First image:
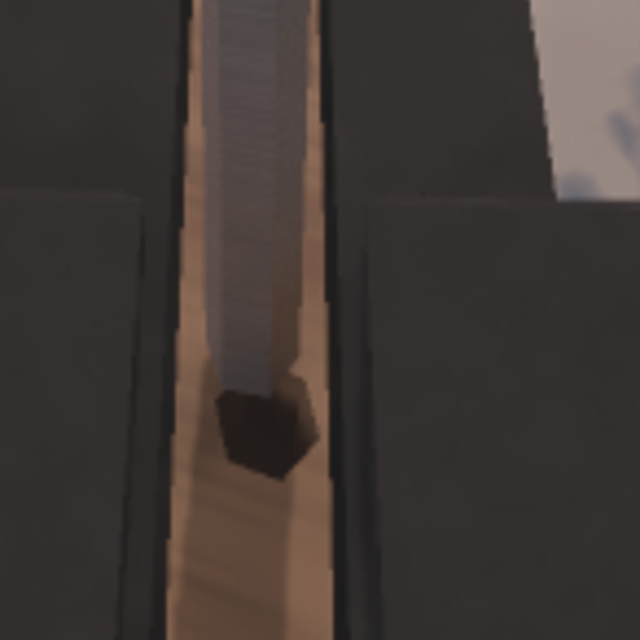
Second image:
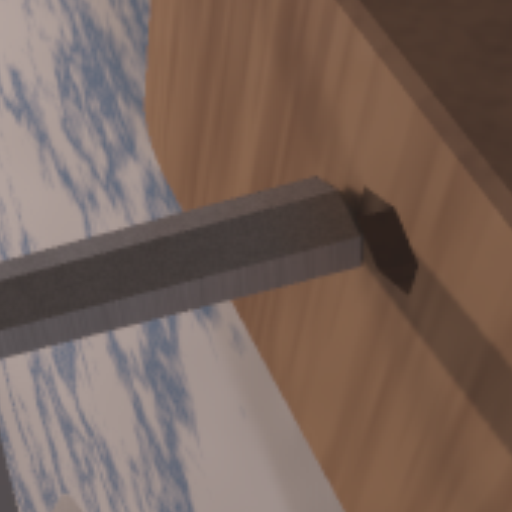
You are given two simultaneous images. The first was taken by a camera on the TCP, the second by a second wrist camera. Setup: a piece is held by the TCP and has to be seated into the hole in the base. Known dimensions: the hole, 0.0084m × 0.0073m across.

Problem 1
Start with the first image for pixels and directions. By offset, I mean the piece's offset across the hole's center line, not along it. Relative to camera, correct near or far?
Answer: Near
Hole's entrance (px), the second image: (386, 240)
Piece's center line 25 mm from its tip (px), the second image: (33, 301)
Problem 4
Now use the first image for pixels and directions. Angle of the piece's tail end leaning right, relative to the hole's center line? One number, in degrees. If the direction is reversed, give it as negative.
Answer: -5
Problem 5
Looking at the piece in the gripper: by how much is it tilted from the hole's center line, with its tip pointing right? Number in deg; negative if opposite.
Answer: +5
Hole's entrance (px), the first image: (267, 419)
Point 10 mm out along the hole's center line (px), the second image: (252, 267)
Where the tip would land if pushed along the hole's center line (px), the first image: (251, 356)
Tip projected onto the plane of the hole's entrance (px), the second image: (354, 216)
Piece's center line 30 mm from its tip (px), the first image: (254, 111)
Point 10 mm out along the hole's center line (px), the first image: (280, 347)
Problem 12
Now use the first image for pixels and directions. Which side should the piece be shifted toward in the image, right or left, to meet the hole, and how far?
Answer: Right, 2 mm
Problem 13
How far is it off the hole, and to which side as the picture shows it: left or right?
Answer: 2 mm to the left
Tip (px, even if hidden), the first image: (252, 350)
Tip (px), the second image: (344, 218)
